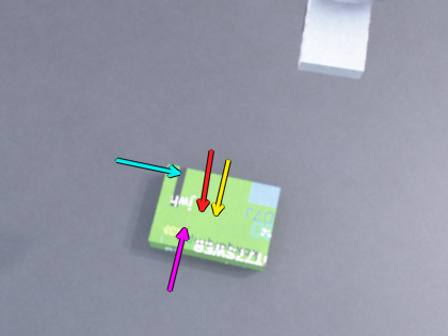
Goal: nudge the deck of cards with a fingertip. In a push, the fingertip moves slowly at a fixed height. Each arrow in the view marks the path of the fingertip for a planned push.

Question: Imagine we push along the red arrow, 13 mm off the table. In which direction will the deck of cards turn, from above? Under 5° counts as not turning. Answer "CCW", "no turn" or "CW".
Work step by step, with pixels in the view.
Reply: The push goes from (211, 151) to (201, 209).
In the view, it goes mostly down.
The center of mass is at (215, 217).
The push's line passes left of the center of mass.
Pushing down, left of the center of mass, turns it counterclockwise.
Answer: CCW
